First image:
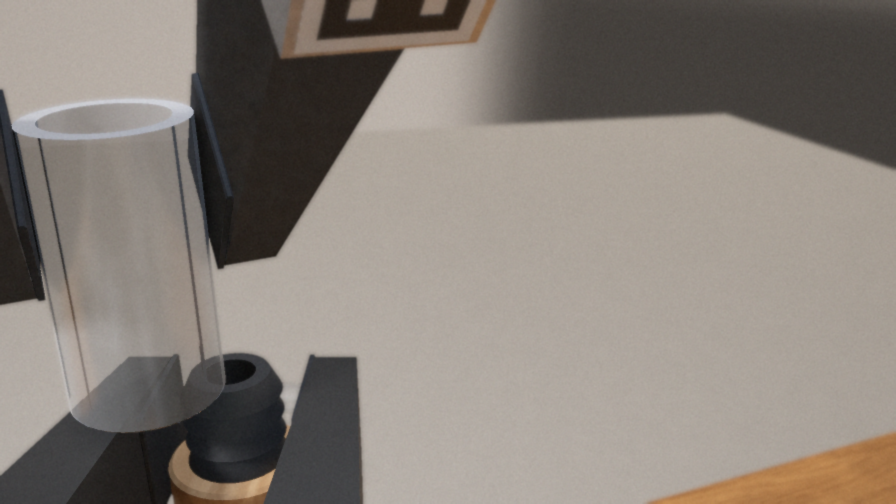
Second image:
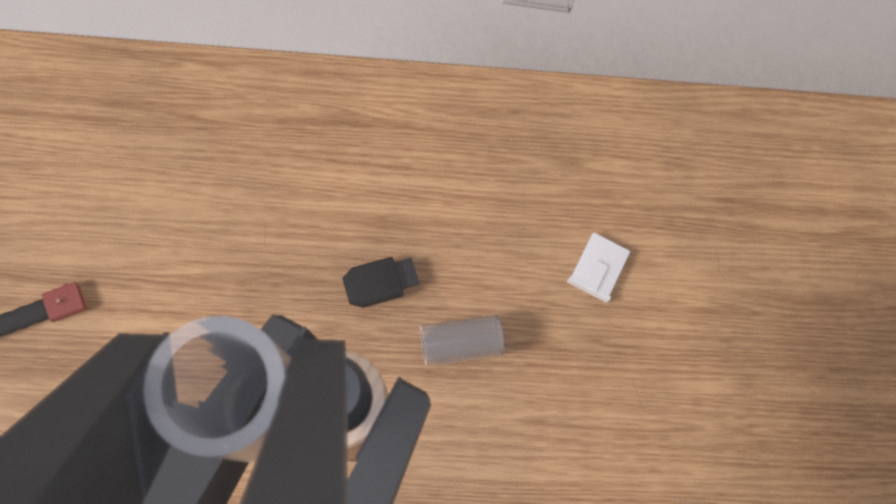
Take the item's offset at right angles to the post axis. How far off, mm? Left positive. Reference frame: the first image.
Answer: 11.0 mm

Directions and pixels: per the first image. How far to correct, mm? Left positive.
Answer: -11.0 mm

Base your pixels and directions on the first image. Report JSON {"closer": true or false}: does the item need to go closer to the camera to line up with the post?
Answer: {"closer": false}

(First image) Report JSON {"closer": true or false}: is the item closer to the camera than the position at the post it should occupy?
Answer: {"closer": true}

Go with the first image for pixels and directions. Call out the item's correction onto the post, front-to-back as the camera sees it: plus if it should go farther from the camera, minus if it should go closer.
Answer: +5.2 mm
